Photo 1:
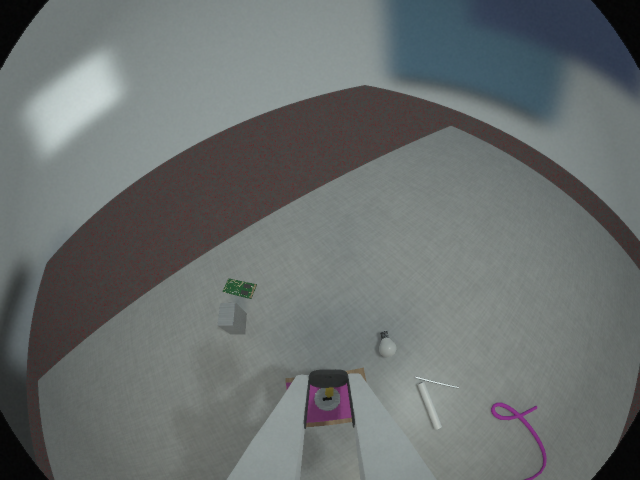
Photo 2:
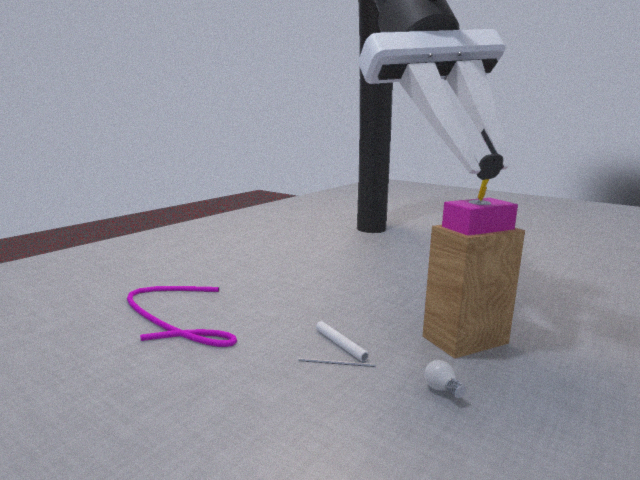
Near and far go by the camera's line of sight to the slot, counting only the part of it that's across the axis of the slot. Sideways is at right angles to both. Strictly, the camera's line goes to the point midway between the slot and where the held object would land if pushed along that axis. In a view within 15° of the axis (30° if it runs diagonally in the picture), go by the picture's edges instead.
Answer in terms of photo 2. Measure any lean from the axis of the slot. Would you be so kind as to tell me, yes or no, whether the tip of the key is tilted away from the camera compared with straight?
Yes

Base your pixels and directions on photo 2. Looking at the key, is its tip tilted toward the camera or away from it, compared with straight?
away

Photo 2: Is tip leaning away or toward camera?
away

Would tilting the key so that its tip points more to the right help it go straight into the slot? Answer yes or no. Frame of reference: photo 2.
yes

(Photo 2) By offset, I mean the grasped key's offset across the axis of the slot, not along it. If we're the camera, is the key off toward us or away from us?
toward us

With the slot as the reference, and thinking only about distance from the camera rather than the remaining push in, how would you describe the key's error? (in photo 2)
Closer to the camera than the target

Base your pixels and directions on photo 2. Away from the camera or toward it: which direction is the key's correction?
Away from the camera.
